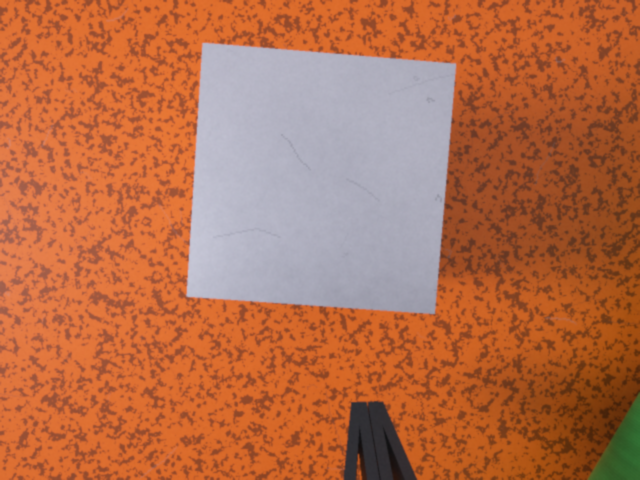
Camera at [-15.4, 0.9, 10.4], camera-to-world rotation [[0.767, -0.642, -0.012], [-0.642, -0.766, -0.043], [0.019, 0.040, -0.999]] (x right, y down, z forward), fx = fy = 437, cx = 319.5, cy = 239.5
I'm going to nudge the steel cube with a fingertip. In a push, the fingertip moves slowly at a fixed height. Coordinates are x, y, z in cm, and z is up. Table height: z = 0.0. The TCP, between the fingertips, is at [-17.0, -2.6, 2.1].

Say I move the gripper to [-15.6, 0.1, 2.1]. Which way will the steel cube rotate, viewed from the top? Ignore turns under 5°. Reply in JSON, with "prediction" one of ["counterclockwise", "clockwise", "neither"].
{"prediction": "neither"}
